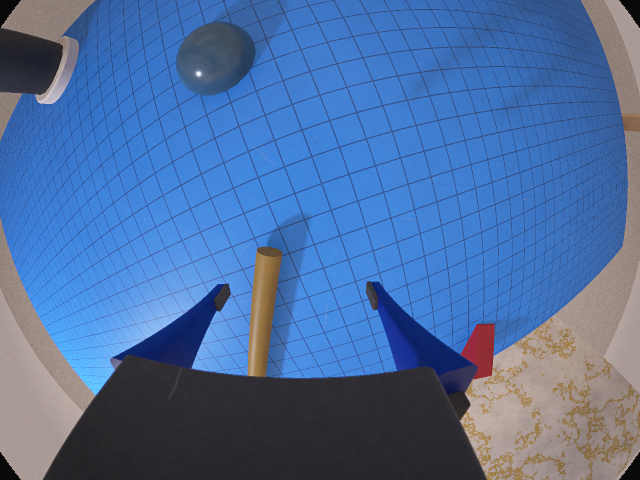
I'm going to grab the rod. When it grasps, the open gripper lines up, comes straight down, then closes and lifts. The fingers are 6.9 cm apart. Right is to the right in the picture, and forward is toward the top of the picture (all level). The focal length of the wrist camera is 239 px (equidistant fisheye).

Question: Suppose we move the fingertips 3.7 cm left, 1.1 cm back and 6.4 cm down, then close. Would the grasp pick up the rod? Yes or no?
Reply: Yes
